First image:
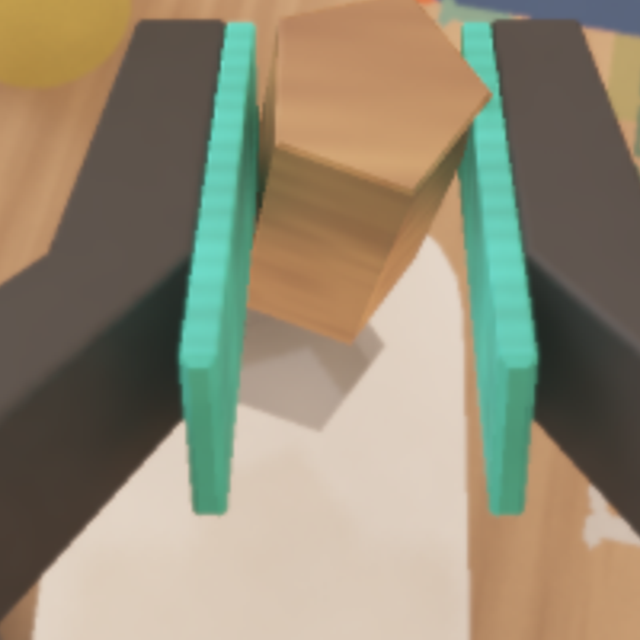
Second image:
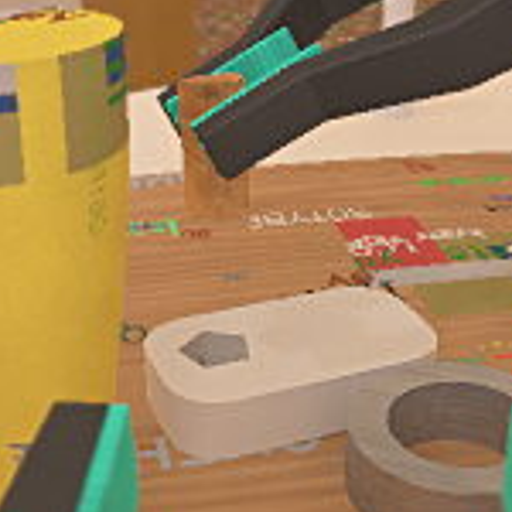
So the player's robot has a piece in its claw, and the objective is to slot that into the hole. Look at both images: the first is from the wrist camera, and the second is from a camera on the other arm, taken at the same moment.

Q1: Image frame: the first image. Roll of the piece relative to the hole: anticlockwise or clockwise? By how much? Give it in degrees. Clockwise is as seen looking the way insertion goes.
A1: 1° anticlockwise
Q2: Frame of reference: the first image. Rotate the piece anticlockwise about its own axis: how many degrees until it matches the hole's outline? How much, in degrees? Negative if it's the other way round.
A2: -1
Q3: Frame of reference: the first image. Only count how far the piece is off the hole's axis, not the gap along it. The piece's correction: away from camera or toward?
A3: Away from the camera.
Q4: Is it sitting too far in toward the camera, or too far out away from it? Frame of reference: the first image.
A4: Too far in toward the camera
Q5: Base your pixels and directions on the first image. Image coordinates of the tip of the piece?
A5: (320, 254)
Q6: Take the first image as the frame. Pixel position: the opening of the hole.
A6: (295, 344)
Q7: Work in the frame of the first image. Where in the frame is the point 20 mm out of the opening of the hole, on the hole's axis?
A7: (287, 271)
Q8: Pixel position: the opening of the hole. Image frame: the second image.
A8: (215, 348)
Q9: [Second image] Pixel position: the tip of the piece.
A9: (220, 211)
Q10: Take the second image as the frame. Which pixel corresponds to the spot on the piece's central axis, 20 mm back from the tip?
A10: (215, 123)
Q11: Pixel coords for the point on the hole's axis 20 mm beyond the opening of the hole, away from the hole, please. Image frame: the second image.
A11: (213, 271)
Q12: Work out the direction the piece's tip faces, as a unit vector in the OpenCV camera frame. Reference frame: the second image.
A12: [0.03, 0.92, 0.39]
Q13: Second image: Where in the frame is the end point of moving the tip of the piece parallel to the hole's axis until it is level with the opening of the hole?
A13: (223, 339)
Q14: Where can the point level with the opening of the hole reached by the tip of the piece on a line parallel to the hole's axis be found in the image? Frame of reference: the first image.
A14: (327, 377)
